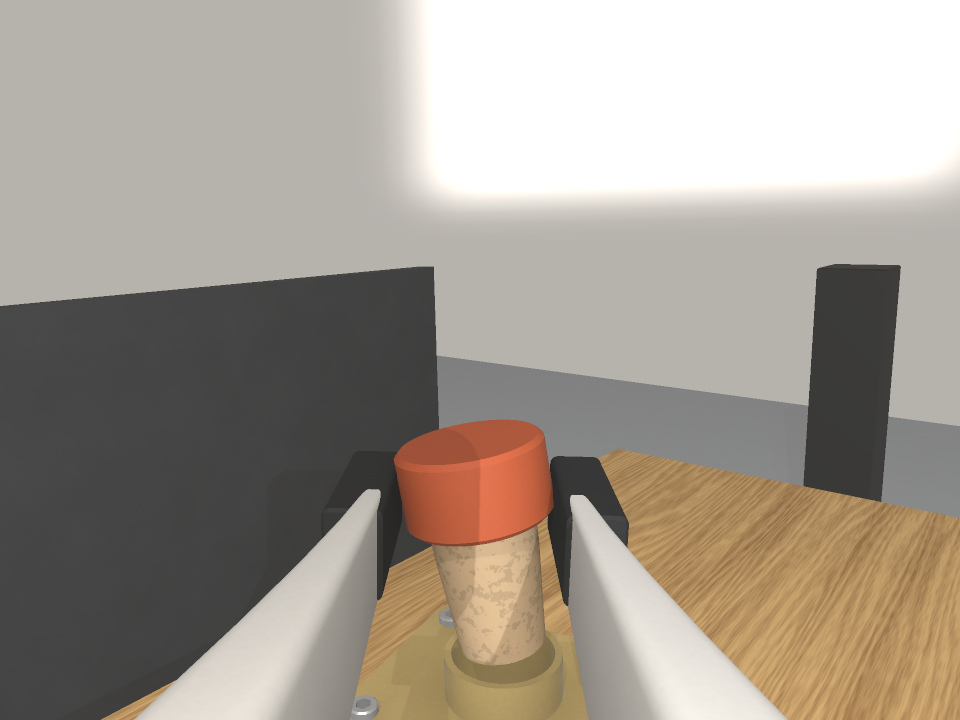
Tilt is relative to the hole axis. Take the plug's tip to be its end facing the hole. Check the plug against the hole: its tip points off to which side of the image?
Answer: Right

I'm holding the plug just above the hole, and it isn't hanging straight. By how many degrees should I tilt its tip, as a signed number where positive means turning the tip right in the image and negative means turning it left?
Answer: -8°

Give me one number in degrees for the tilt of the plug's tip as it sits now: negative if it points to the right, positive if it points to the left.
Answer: -8°

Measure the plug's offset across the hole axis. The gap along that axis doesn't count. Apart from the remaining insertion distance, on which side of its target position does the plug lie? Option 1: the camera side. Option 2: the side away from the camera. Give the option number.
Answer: 1

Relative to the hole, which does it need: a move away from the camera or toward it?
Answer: away

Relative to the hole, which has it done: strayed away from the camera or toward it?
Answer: toward
